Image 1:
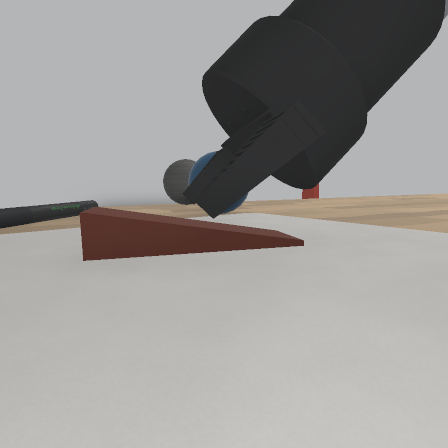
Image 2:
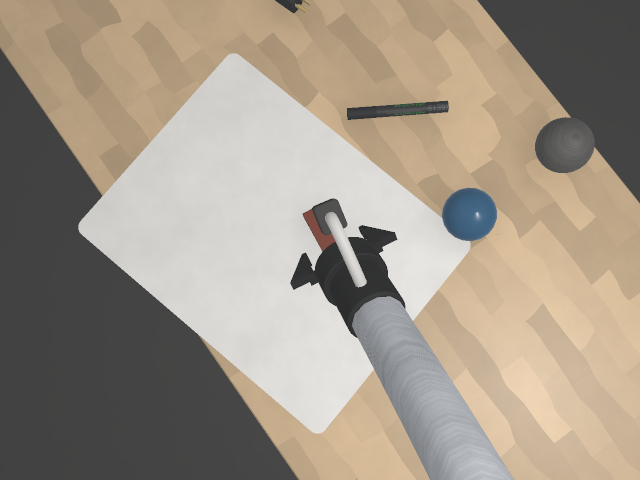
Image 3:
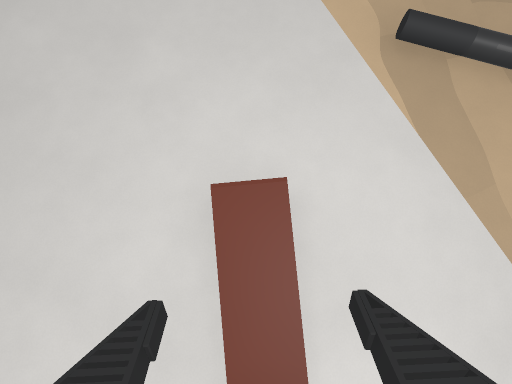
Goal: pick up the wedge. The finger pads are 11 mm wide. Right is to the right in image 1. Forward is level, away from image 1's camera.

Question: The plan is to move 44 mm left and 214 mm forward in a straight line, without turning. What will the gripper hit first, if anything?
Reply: The ball
